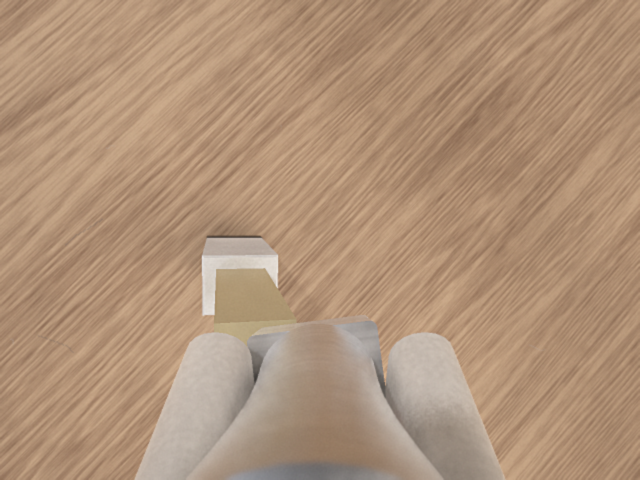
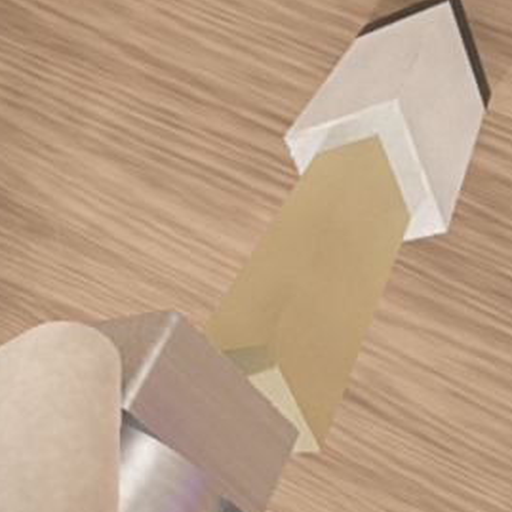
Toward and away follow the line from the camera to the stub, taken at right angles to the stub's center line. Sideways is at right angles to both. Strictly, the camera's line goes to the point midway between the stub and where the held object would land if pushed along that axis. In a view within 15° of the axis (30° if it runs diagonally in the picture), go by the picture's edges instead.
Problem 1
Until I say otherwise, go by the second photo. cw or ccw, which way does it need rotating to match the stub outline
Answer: cw
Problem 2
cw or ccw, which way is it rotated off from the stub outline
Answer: ccw
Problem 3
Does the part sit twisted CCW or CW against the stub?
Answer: It sits twisted 7° CCW.
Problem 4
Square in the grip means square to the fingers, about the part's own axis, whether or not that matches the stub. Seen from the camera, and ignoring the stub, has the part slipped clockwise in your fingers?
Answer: No
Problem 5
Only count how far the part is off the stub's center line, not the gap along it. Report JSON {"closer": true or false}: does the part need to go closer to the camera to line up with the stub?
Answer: {"closer": false}
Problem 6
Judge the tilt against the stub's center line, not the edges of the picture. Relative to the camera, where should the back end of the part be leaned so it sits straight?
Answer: Toward the camera
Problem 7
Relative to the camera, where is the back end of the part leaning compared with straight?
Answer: Away from the camera
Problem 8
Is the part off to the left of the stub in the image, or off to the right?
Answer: It's off to the left.
